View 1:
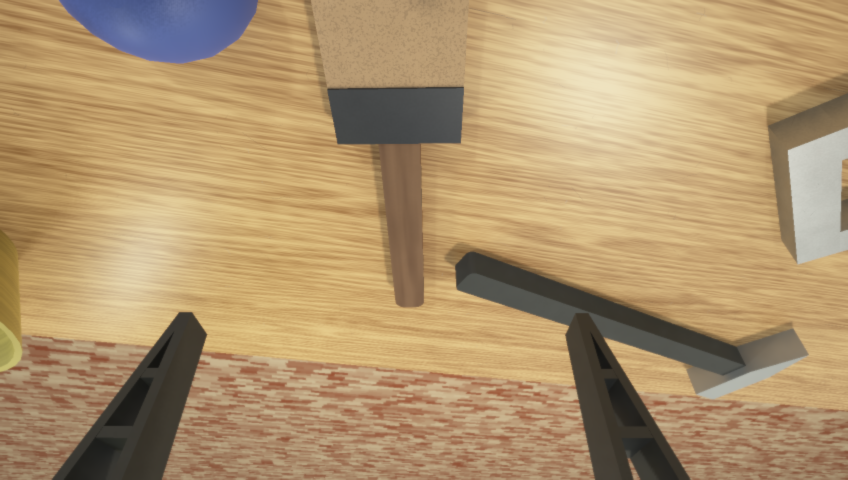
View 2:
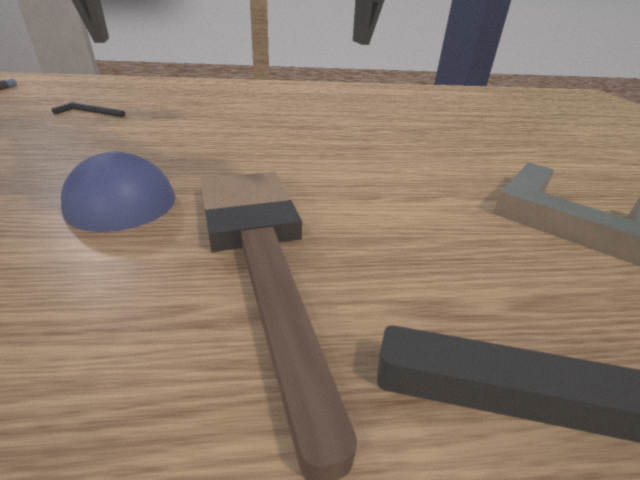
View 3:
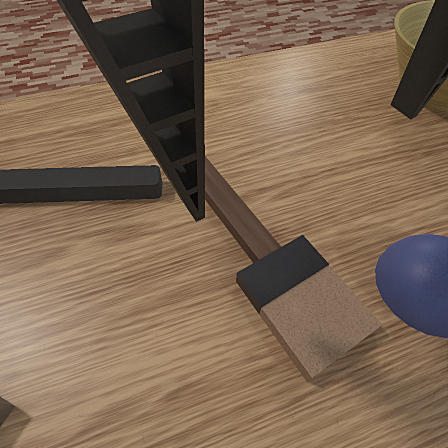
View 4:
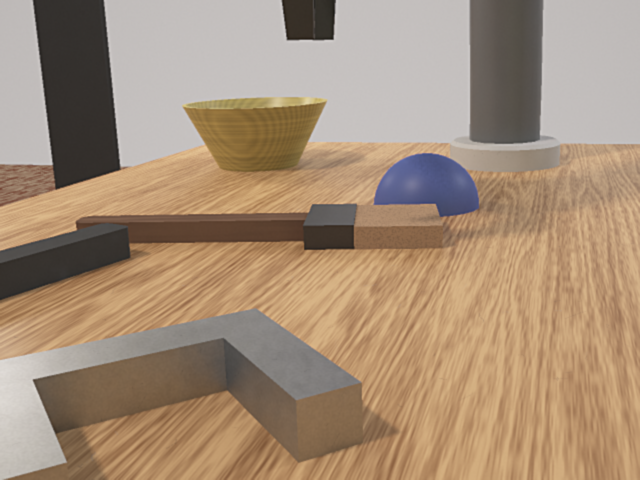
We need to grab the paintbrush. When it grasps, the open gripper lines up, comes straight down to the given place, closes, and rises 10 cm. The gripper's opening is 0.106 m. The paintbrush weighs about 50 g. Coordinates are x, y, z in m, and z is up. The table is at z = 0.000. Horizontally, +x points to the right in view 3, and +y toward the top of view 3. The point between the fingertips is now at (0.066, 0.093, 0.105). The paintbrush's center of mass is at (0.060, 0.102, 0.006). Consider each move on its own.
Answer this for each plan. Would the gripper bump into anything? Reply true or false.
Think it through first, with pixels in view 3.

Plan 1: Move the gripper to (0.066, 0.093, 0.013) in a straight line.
Path of the gripper's tip: (310, 153) to (277, 259)
Height above the table: 0.105 m to 0.013 m
Nothing is in the way.
Answer: false

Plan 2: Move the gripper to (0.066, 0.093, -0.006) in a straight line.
Path of the gripper's tip: (310, 153) to (273, 273)
Height above the table: 0.105 m to -0.006 m
After 0.106 m, a finger hits the table at (206, 319).
Answer: true
